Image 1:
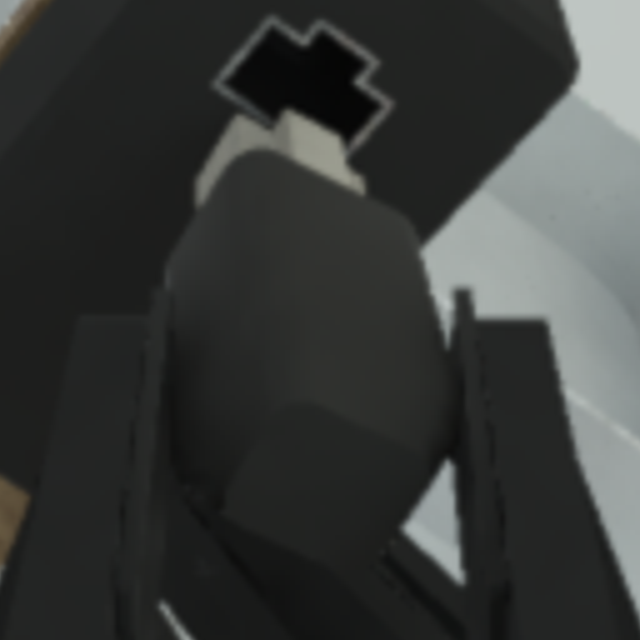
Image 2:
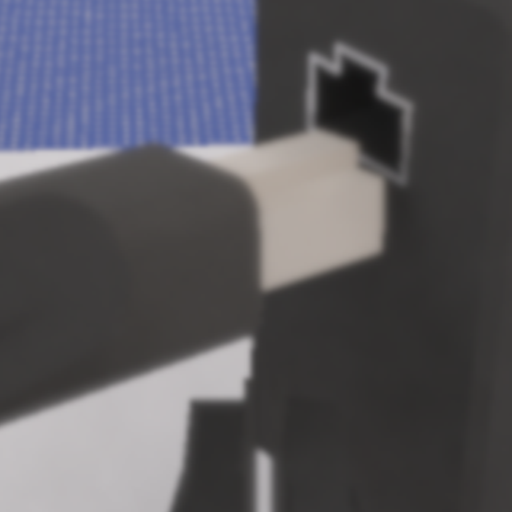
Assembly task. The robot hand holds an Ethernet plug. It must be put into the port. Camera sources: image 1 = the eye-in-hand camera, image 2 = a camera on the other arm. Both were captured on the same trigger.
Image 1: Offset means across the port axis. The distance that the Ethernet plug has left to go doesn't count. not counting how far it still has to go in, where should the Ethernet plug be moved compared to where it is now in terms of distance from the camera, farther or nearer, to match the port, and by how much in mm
nearer, 5.7 mm
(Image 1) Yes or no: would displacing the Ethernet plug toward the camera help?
Yes
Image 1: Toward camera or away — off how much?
5.7 mm away from the camera.
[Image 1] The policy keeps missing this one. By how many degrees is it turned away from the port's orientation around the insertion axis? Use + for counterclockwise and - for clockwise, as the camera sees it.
8°
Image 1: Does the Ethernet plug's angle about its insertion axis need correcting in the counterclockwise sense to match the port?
No.
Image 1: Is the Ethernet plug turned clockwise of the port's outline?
No.
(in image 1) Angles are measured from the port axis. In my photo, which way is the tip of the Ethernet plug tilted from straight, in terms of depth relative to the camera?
Away from the camera
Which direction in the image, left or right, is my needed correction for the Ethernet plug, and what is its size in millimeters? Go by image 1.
Right, 2.1 mm
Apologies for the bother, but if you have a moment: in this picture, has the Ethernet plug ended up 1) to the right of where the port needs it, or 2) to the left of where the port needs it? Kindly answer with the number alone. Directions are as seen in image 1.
2
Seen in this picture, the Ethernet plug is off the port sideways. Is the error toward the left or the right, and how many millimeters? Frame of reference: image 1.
Toward the left, 2.1 mm
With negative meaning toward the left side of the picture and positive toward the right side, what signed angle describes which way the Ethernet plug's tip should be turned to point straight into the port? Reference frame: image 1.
+3°
